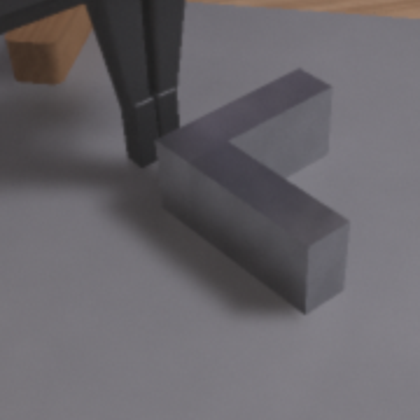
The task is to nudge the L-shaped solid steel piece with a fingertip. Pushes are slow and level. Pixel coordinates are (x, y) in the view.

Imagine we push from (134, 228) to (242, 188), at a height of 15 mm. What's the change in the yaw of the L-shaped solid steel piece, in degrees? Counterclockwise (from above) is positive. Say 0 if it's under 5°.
0
